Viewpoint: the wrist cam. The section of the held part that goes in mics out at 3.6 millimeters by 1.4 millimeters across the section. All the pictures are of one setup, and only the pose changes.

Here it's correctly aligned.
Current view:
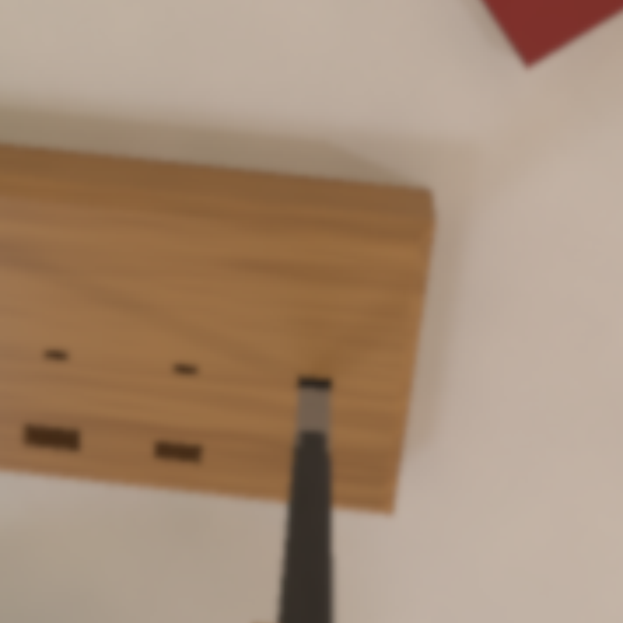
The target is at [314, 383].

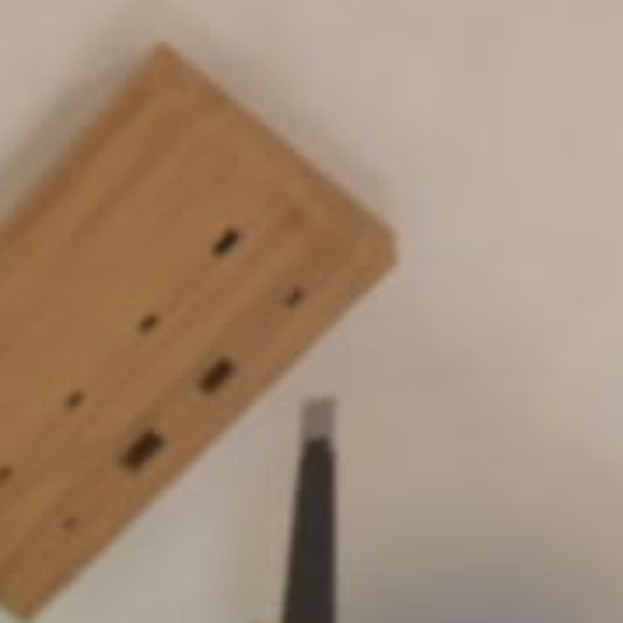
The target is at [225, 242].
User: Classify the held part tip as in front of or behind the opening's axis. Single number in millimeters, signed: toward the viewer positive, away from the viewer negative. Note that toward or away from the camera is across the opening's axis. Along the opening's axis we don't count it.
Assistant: -10.9

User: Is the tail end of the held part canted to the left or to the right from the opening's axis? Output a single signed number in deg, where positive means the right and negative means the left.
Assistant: -1

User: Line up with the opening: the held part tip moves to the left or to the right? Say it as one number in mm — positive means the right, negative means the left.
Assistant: -12.4

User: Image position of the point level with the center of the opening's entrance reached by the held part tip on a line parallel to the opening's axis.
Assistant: [321, 332]

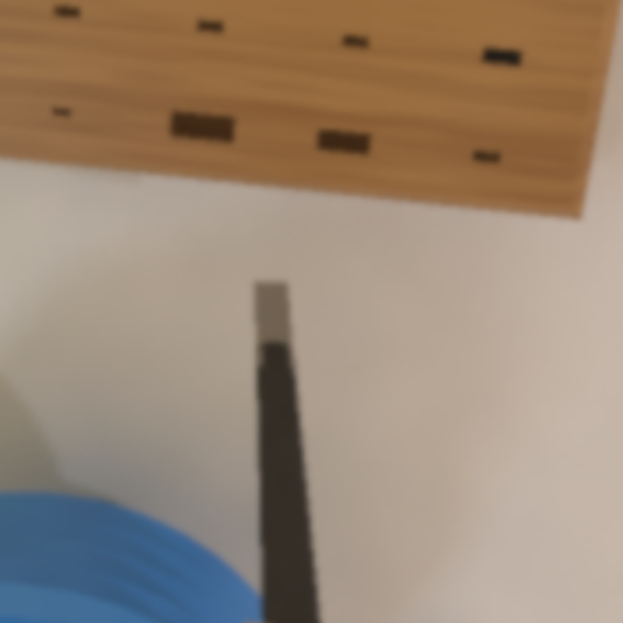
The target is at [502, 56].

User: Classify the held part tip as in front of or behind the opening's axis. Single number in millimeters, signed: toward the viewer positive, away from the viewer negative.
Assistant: -23.3

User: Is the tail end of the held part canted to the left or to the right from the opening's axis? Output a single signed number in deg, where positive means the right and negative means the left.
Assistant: 4

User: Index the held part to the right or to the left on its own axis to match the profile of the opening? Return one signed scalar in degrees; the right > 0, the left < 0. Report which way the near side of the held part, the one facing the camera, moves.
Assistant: 0

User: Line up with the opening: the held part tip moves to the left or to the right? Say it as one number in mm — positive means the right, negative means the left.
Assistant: 25.2

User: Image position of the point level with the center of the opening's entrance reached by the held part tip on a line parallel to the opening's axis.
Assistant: [271, 279]

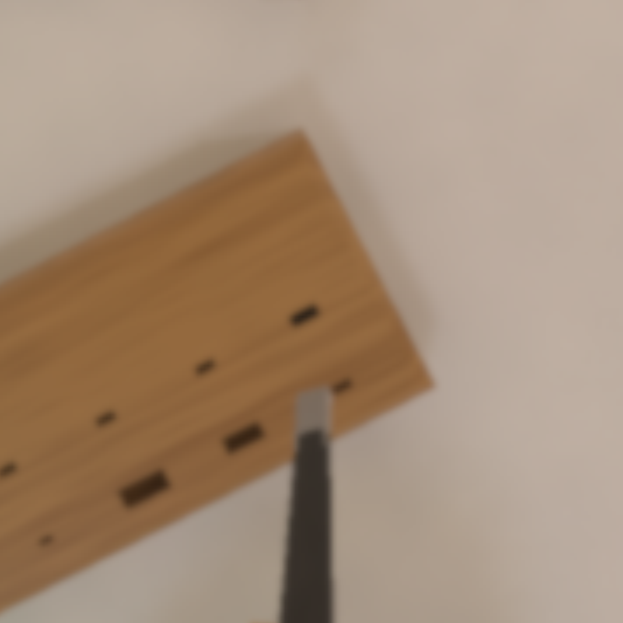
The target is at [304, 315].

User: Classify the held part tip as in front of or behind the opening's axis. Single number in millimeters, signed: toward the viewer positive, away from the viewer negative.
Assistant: -0.7

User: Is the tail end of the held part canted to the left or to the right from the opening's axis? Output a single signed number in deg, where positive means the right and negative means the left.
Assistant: -10

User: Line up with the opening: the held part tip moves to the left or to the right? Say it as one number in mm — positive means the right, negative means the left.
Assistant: 2.0

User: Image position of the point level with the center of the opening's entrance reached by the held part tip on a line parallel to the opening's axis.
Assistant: [292, 325]

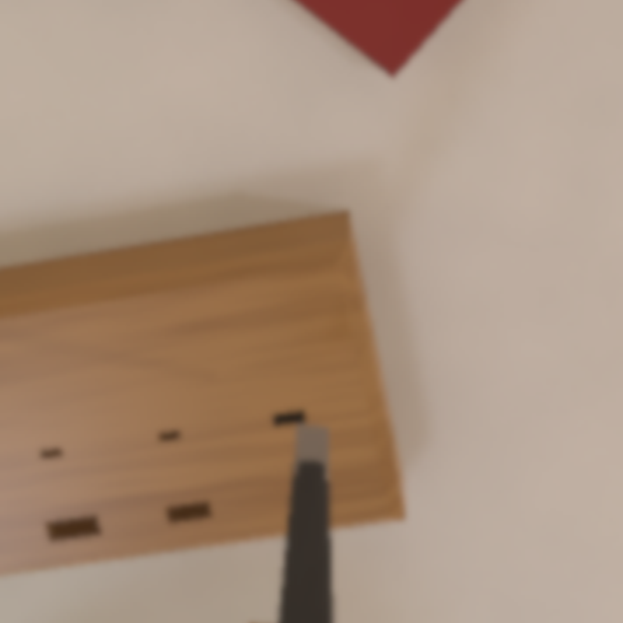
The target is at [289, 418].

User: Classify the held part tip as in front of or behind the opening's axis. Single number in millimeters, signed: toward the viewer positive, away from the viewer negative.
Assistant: 4.0

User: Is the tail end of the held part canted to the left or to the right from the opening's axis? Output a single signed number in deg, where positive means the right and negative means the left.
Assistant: 0

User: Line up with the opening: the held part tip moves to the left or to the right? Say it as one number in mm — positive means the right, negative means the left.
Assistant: -2.7

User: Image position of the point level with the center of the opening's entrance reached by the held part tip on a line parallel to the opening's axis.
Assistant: [313, 389]

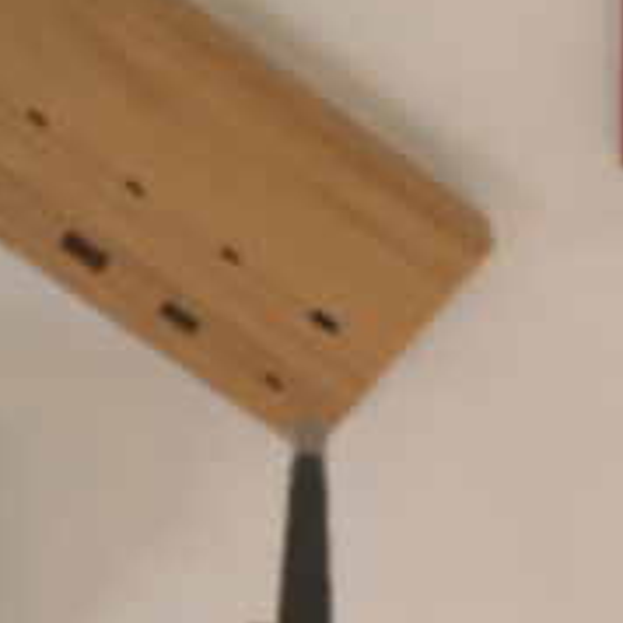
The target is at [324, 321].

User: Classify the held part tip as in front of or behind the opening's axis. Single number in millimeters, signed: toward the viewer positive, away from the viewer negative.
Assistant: -1.6

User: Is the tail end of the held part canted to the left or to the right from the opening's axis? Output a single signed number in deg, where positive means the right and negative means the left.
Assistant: 0

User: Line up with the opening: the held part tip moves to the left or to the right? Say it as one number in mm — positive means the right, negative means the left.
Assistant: 1.4

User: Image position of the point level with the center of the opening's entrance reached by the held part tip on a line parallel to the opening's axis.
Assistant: [312, 332]
